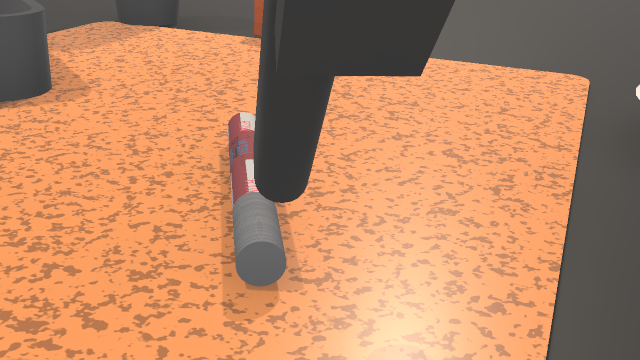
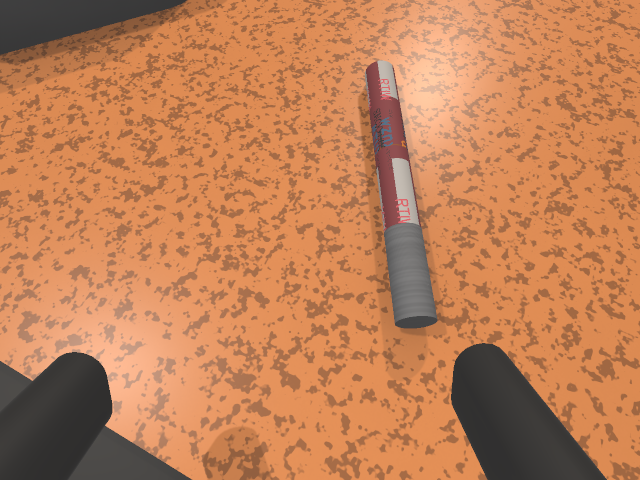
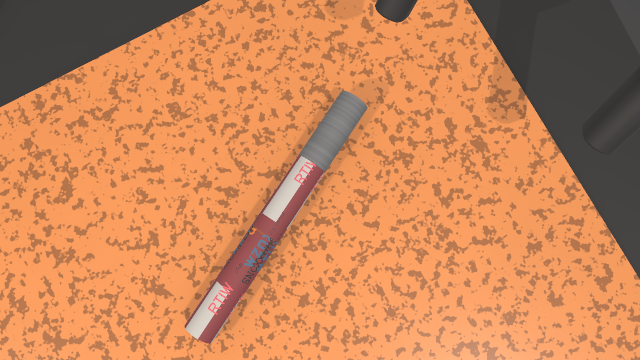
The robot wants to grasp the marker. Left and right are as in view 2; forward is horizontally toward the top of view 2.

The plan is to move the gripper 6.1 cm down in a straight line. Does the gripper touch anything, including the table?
Yes
